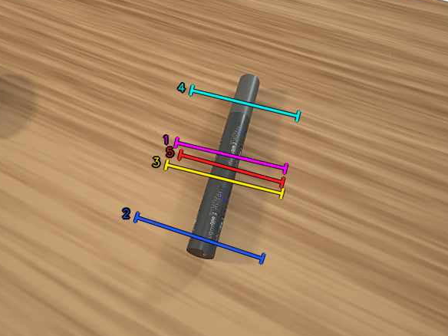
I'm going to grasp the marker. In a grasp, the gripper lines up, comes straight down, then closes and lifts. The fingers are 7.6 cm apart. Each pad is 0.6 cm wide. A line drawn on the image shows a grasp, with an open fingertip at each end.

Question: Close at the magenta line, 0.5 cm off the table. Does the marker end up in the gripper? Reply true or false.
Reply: true
